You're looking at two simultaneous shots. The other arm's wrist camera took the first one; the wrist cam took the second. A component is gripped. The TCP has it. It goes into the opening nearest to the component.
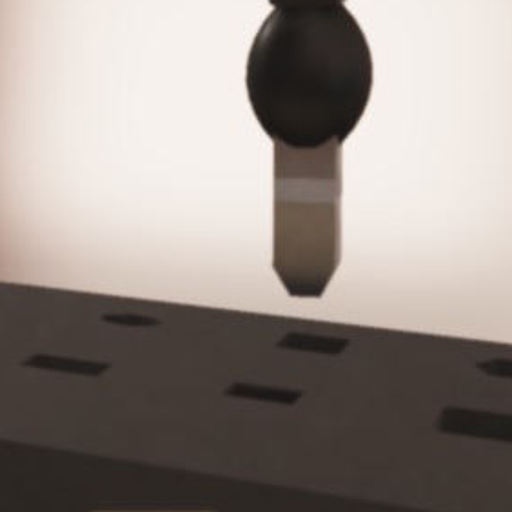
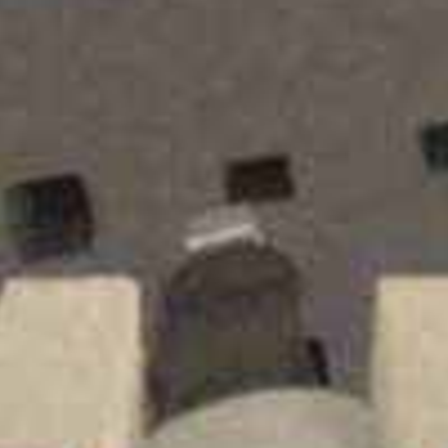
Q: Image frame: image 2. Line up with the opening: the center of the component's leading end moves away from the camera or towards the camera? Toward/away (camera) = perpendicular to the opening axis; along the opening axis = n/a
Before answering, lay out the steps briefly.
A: Image 2: leading end at (221, 220), opening at (257, 180)
Image 1: leading end at (306, 295), opening at (263, 393)
Let g be the gap along the axis, d the offset away from image 2's camera, and s the offset to the right in image 2
s ≈ -3.6 mm
In image 2 it looks 4.0 mm out along the axis: 0.28 g + 0.96 d + 0.03 s = 4.0
In image 1 it looks 10.4 mm out along the axis: 0.96 g + 0.26 d + 0.13 s = 10.4
Solving: g = 11.0 mm, d = 1.1 mm
Answer: towards
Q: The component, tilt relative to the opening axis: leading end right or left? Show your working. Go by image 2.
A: Leading end at (221, 220)
50 mm back along its center line: (246, 418)
If it were straight, that would be at (207, 432)
The difference has a component of 38.5 px right
At about 13.92 px/mm, that's 38.5 / 13.92 = 2.8 mm
Its rear end leans asin(2.8 / 50) = 3° that way, so its leading end points left
Answer: left
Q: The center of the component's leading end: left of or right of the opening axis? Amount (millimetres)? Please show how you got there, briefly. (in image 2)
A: Leading end at (221, 220), opening at (257, 180)
Gap along the axis ≈ 11.1 mm
Pushed straight in, it lands at (223, 189)
Its miss has a component of 33.8 px left
Scale that way ≈ 9.37 px/mm
Offset = 33.8 / 9.37 = 3.6 mm
Answer: left, 3.6 mm
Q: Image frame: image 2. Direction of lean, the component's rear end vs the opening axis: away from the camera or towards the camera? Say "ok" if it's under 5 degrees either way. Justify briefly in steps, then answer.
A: If it were straight, the component would be seen about 18° from end-on
It's seen about 17° from end-on
Its rear end leans 18 - 17 = 1° towards the camera, so its leading end points away from the camera
Answer: ok
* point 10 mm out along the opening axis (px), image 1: (269, 301)
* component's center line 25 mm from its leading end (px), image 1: (308, 53)
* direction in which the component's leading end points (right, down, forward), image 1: [0.05, 0.97, 0.23]
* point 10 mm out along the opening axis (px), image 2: (257, 208)
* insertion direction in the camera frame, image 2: [-0.01, -0.22, 0.97]
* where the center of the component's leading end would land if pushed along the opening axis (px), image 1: (299, 397)
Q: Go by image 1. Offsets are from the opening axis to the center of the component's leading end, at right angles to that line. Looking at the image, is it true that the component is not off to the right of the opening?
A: No
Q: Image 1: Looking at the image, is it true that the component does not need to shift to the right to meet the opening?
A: Yes
